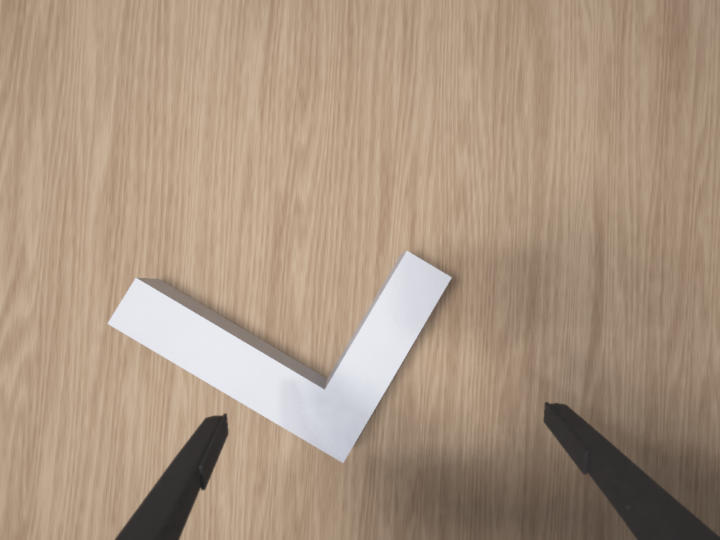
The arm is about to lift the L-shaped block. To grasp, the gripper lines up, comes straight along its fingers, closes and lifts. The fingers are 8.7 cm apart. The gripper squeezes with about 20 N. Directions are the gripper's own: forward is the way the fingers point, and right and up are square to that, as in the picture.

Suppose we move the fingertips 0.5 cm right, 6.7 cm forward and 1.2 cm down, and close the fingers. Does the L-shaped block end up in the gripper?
No
